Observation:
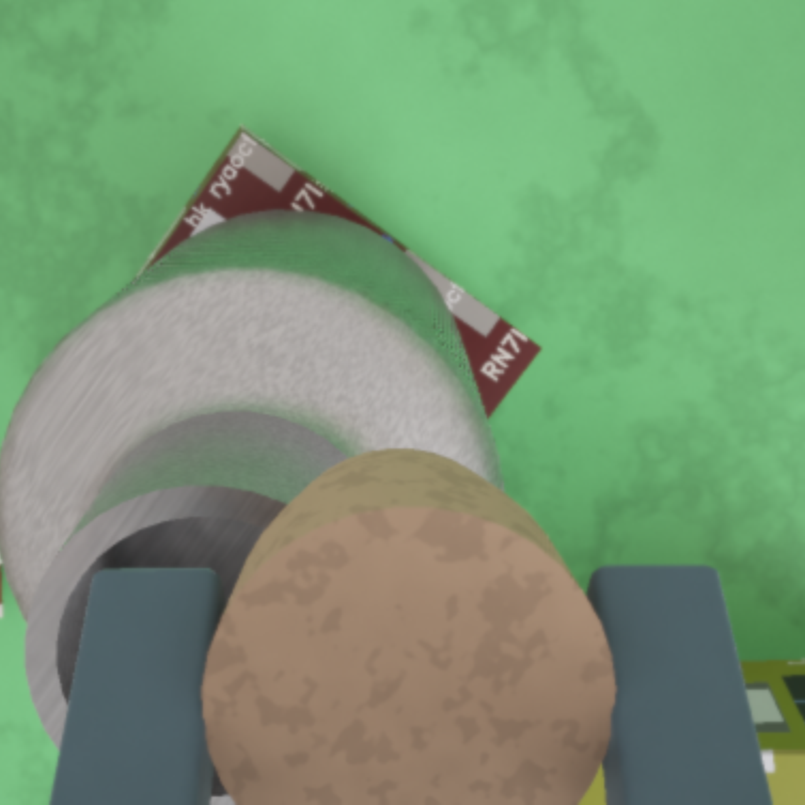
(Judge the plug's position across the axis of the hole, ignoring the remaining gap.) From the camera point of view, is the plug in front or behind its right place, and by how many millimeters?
In front, 14.5 mm

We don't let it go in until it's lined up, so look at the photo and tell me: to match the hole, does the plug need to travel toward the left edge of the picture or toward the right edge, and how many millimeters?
Toward the left edge, 18.6 mm
